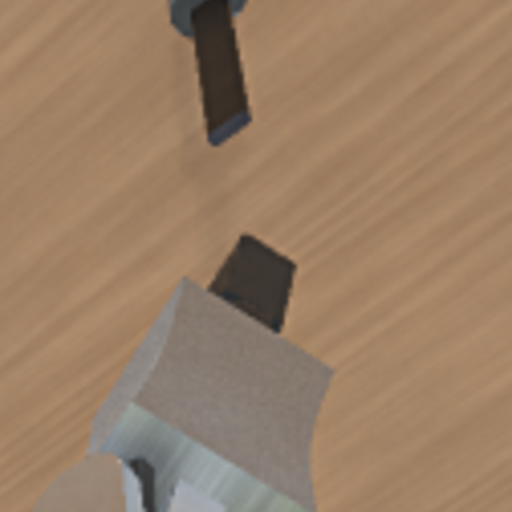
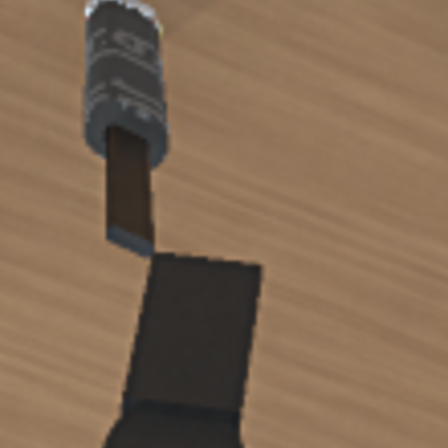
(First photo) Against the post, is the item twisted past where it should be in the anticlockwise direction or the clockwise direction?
anticlockwise

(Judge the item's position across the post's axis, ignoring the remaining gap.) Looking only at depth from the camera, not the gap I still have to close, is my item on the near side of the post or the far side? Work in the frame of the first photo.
It's on the far side.

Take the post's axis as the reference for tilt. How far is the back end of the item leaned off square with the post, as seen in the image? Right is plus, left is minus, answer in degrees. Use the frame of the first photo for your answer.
-7.6°

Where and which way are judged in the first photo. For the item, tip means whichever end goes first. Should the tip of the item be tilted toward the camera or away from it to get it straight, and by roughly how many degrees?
Toward the camera, 16.7°

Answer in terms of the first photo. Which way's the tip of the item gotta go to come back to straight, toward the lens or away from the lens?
Toward

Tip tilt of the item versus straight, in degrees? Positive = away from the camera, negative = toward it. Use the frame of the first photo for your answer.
+16.7°
